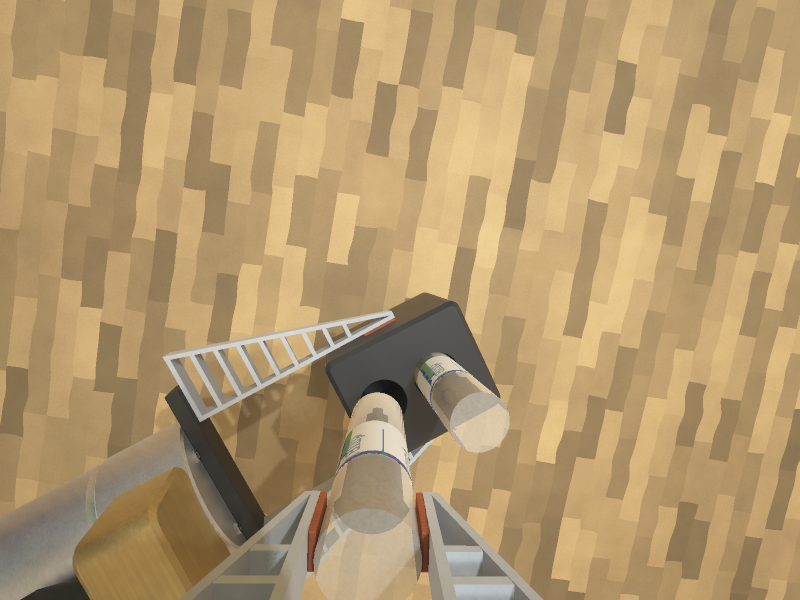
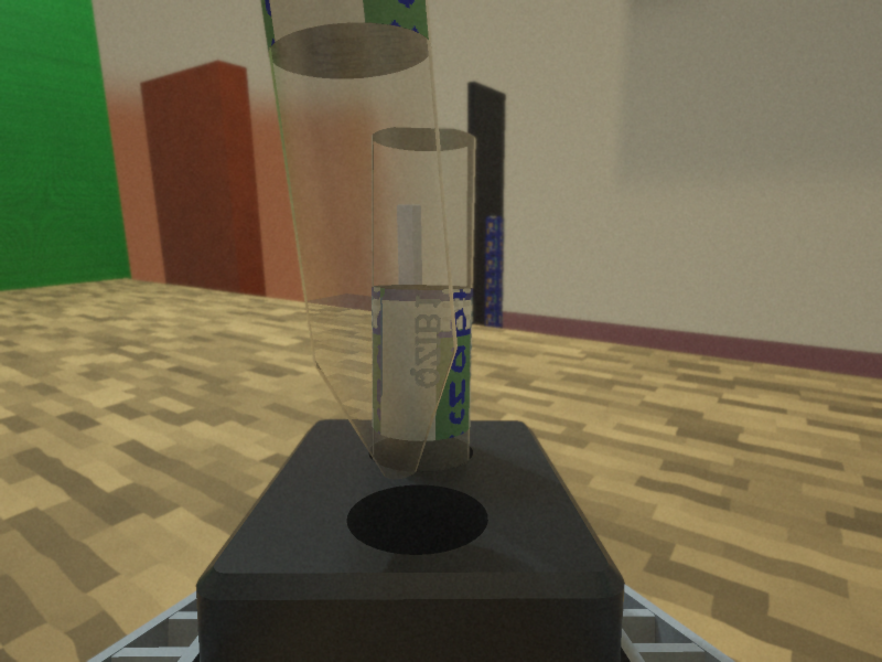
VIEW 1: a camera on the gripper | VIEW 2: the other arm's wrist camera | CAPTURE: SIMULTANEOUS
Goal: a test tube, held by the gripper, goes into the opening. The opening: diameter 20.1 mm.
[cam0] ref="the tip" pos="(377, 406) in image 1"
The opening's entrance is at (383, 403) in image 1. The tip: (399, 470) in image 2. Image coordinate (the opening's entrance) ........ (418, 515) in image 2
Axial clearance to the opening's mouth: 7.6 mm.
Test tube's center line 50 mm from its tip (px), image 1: (375, 450)
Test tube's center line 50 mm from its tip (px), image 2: (354, 77)
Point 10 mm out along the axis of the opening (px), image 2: (418, 447)
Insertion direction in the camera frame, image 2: [-0.01, 0.99, 0.12]
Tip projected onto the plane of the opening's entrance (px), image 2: (399, 523)
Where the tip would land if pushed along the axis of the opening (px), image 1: (376, 400)
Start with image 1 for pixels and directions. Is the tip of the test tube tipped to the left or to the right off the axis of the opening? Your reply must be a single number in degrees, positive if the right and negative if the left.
5
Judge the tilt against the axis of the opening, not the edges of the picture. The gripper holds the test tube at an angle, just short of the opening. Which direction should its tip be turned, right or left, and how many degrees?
Left, 5 degrees
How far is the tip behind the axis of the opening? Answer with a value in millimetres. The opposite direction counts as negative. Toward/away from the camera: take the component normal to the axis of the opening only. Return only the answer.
-2.1
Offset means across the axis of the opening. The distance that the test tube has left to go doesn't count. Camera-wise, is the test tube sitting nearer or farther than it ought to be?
nearer
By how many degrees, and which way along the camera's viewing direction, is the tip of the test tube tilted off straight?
5° away from the camera
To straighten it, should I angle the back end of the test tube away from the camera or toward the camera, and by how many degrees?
Away from the camera, 5 degrees
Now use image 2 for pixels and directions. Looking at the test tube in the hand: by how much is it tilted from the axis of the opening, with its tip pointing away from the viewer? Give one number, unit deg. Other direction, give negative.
4
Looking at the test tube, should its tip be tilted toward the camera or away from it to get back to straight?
toward
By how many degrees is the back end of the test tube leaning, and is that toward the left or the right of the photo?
6°, toward the left.
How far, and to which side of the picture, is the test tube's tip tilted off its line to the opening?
6° to the right
